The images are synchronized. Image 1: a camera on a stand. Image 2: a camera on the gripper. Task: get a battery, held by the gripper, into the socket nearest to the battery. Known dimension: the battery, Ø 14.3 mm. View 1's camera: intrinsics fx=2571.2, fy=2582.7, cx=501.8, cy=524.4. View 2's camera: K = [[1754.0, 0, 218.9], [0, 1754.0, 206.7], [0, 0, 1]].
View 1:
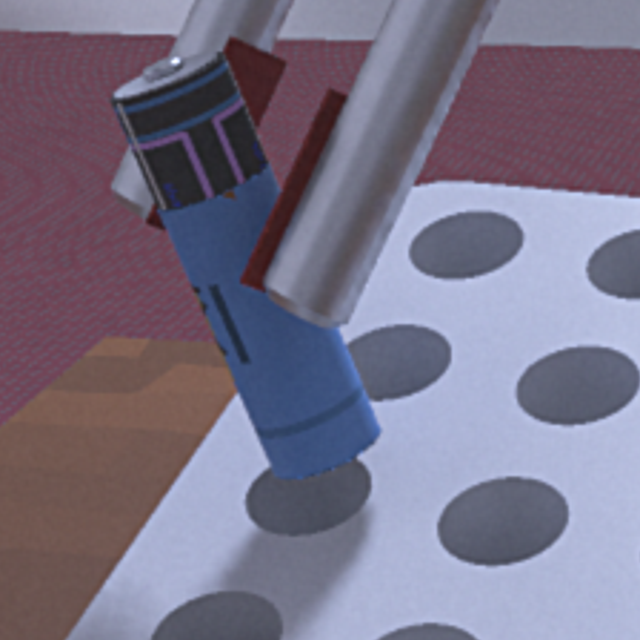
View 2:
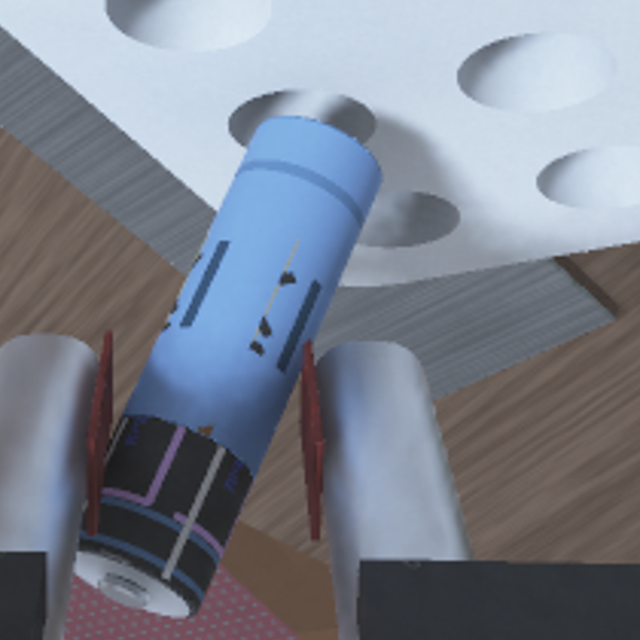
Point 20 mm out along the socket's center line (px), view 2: [302, 296]
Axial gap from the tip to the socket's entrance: 5.1 mm
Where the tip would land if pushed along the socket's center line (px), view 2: [319, 112]
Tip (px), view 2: [319, 154]
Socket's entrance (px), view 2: [302, 126]
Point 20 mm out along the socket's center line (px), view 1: [274, 365]
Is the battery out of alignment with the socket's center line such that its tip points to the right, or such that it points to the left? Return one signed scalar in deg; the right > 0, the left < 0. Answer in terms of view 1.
8
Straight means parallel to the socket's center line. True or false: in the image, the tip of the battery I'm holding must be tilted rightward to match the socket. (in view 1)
False
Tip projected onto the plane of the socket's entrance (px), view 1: [336, 485]
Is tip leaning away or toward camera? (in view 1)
toward
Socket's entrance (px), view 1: [308, 492]
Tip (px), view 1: [328, 453]
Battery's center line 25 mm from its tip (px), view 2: [229, 356]
